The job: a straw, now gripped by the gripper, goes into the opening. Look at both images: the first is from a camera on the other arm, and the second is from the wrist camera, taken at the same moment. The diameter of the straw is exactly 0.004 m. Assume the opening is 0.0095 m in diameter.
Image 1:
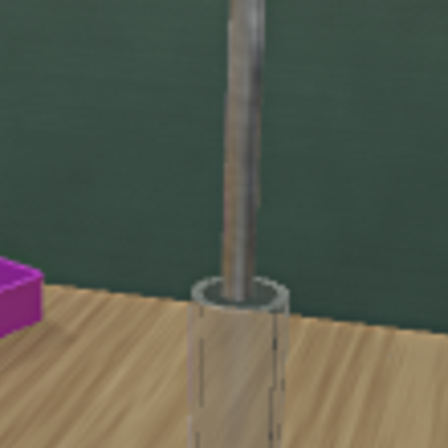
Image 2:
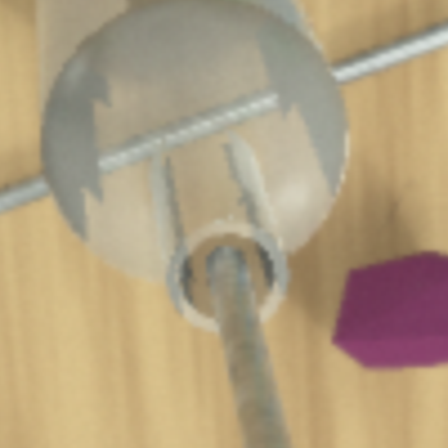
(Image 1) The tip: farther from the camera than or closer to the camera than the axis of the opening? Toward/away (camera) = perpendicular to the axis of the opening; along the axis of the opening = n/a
closer
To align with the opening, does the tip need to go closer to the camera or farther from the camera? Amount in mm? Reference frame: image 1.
2 mm farther
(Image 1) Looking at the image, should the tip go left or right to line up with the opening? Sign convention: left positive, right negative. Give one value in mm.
0
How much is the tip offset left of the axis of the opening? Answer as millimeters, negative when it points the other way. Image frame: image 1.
0
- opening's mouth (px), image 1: [239, 293]
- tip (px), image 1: [237, 294]
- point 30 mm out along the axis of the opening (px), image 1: [247, 52]
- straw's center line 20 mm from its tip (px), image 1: [243, 135]
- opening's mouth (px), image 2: [227, 277]
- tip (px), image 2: [225, 264]
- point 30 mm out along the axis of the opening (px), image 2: [257, 407]
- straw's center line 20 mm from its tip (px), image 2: [244, 346]
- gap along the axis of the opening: 1 mm
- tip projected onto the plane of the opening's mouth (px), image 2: [225, 262]
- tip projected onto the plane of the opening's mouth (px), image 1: [237, 298]
